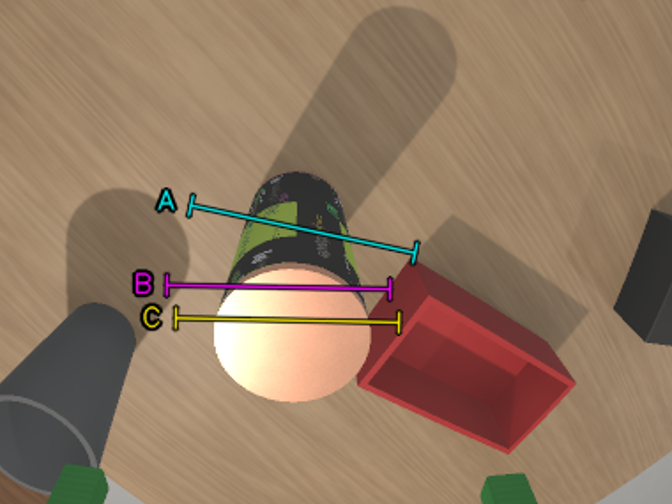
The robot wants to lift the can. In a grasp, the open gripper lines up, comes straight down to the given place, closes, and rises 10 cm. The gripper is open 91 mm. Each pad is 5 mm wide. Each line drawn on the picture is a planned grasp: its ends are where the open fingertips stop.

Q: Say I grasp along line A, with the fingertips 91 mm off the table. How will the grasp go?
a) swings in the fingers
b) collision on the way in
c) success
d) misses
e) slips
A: e
